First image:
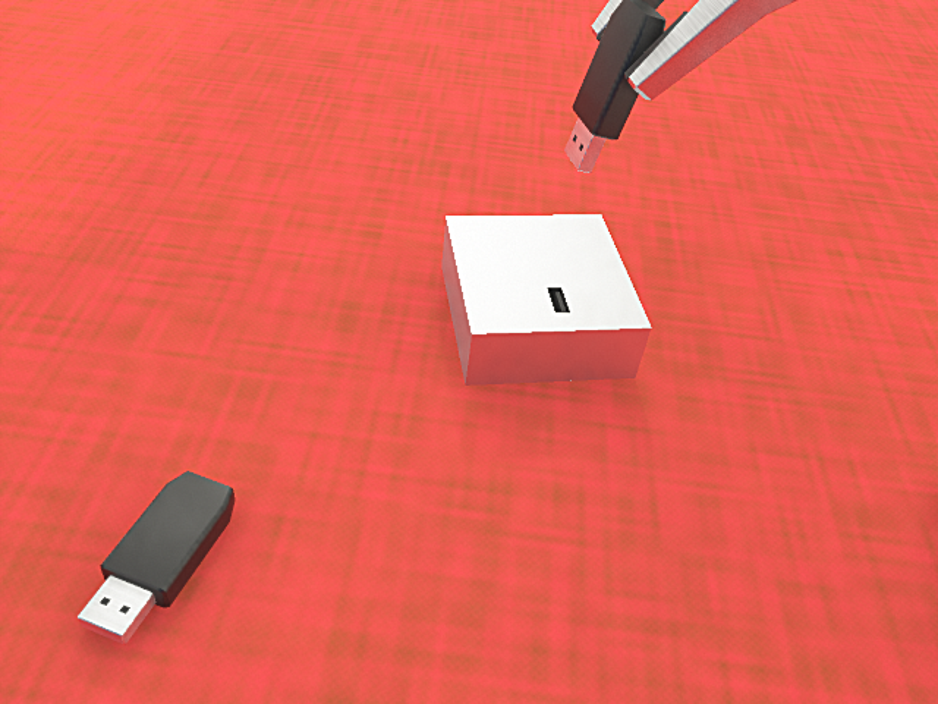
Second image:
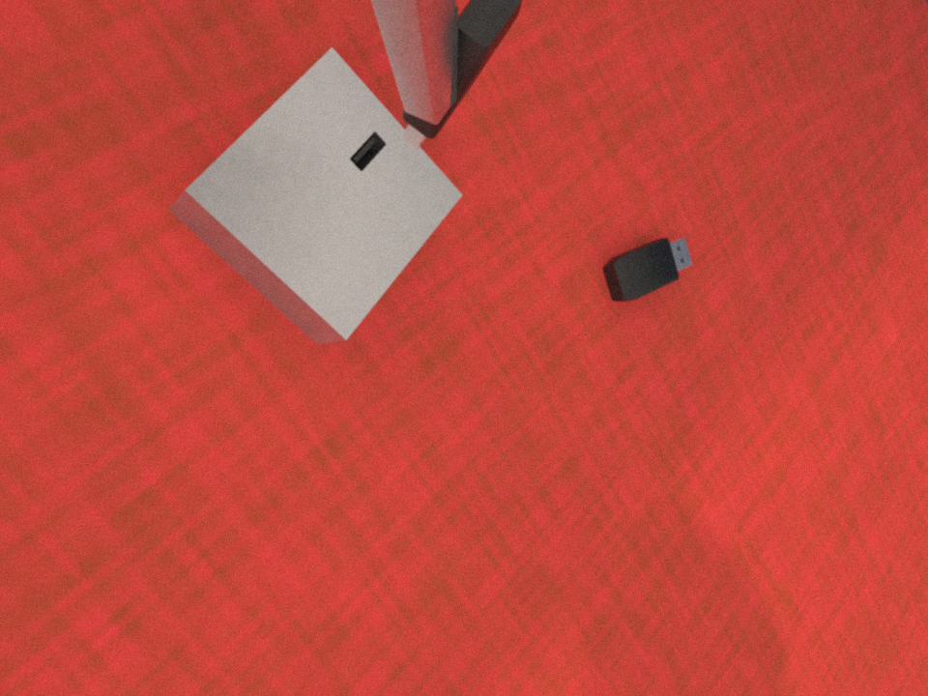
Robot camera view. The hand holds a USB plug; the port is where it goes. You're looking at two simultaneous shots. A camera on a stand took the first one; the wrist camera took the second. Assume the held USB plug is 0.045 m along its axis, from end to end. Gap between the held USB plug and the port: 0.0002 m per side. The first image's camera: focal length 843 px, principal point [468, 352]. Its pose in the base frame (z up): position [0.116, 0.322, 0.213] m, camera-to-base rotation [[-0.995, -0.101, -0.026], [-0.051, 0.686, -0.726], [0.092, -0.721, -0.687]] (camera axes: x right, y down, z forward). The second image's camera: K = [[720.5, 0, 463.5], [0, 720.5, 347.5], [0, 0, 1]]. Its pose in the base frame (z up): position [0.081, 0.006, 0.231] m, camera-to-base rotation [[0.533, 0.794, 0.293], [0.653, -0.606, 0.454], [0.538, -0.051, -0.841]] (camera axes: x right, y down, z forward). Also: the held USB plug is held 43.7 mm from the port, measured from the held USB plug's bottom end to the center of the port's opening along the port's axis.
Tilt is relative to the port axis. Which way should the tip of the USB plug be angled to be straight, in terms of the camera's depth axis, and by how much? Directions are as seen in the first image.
Away from the camera, 9°
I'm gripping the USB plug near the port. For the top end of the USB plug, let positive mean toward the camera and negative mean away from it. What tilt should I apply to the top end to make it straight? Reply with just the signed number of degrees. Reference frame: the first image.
9
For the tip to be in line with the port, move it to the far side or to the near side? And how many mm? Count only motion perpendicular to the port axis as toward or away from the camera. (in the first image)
Near side, 9 mm
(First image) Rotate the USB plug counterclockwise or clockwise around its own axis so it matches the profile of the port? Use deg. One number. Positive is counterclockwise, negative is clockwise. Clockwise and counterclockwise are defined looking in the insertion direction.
-5
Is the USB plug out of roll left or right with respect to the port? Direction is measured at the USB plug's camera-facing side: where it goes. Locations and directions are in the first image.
Right
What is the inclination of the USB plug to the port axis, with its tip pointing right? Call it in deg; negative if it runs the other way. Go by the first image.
-12
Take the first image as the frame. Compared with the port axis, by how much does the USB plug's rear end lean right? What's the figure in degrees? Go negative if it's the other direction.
12
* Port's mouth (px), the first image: [558, 300]
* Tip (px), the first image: [577, 162]
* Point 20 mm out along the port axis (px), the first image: [569, 249]
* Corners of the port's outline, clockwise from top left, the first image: [546, 287], [561, 287], [570, 312], [555, 313]
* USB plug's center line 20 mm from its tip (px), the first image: [605, 97]
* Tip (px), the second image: [422, 124]
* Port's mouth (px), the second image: [368, 151]
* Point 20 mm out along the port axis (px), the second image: [400, 130]
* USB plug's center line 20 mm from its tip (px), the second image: [448, 81]
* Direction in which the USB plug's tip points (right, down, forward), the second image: [-0.32, 0.16, 0.94]
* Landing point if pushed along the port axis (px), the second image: [346, 172]
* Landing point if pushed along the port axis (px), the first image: [552, 280]
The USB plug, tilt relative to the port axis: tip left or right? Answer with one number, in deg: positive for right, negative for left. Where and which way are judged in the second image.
14
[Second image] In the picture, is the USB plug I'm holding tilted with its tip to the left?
No
